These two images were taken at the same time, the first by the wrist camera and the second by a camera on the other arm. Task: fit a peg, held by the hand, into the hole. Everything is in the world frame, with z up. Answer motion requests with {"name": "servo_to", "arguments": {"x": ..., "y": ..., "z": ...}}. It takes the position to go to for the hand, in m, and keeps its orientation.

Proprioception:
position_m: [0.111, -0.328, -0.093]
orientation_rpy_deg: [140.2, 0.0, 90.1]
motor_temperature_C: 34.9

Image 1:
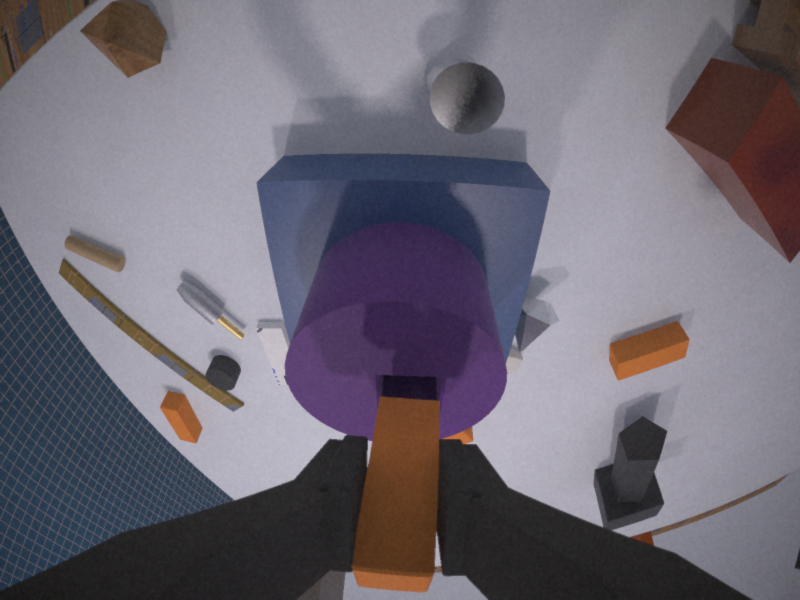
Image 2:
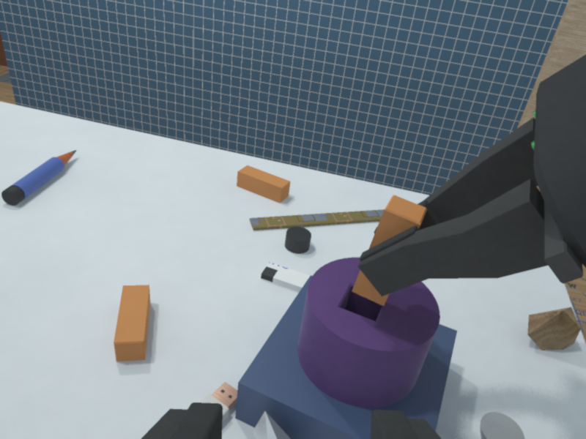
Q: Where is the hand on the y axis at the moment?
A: -0.328
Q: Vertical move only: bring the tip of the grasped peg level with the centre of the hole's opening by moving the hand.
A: {"name": "servo_to", "arguments": {"x": 0.111, "y": -0.328, "z": -0.102}}
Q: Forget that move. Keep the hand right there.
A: {"name": "servo_to", "arguments": {"x": 0.111, "y": -0.328, "z": -0.093}}
